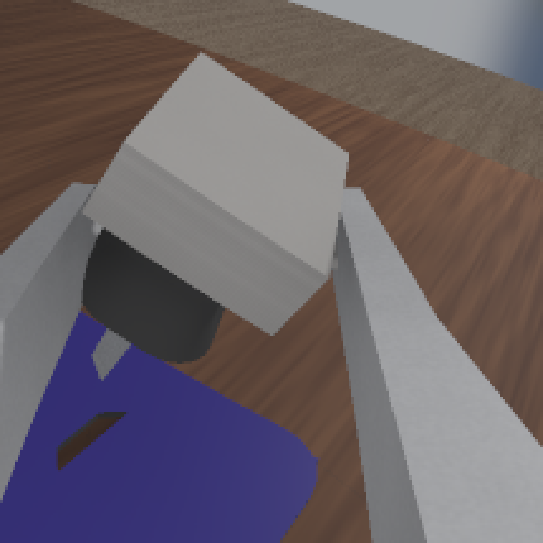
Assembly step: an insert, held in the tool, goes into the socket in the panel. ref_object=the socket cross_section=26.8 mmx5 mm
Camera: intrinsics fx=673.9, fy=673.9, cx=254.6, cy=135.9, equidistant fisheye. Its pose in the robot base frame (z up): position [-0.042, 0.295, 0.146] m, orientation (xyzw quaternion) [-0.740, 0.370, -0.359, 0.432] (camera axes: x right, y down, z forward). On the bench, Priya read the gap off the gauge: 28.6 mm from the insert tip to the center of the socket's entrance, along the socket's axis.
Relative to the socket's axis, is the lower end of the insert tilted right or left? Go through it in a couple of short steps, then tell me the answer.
Lower end at (112, 338)
50 mm back along its center line: (235, 176)
If it were straight, that would be at (144, 122)
The difference has a component of 95.0 px right
At about 5.76 px/mm, that's 95.0 / 5.76 = 16.5 mm
Its upper end leans asin(16.5 / 50) = 19° that way, so its lower end points left
Answer: left
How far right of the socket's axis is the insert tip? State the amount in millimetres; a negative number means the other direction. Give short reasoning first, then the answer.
Lower end at (112, 338), socket at (86, 434)
Gap along the axis ≈ 28.6 mm
Pushed straight in, it lands at (102, 425)
Its miss has a component of 14.4 px right
Scale that way ≈ 4.23 px/mm
Offset = 14.4 / 4.23 = 3.4 mm
Answer: +3.4
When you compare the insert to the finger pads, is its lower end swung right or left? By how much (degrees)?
32° left
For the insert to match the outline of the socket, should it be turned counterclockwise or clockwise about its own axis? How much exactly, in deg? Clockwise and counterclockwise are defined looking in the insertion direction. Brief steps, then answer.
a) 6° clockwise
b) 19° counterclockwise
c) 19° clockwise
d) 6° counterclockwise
Across its lower end, its midline runs from (104, 333) to (120, 343)
Matched to the socket, that would run from (106, 331) to (119, 344)
So it's rolled about 19° counterclockwise
Answer: c
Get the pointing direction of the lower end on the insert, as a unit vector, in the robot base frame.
[-0.04, 0.37, -0.93]
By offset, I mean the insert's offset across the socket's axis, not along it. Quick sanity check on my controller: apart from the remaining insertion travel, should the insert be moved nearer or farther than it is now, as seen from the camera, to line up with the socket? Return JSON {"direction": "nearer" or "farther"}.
{"direction": "nearer"}
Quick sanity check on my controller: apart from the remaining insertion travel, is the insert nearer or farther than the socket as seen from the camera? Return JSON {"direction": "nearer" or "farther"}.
{"direction": "farther"}
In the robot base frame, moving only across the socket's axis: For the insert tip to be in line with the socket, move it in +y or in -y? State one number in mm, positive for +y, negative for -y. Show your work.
Move right ≈ -3.4 mm, along [0.57, -0.82, 0.00]
Move away from the camera ≈ -3.5 mm, along [0.82, 0.57, 0.00]
y: -3.4 × -0.82 + -3.5 × 0.57 = 0.8 mm
Answer: +0.8
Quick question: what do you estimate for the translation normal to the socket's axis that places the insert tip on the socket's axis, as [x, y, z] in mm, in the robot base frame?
[-4.8, 0.8, 0.0]
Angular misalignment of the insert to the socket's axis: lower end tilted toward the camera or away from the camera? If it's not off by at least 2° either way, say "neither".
away
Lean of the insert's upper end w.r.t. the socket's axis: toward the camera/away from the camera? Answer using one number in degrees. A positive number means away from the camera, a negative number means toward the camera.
-11
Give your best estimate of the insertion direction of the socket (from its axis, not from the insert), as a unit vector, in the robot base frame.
[0.00, 0.00, -1.00]
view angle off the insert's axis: 43°
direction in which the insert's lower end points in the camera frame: [-0.54, 0.72, 0.45]
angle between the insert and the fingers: 78°
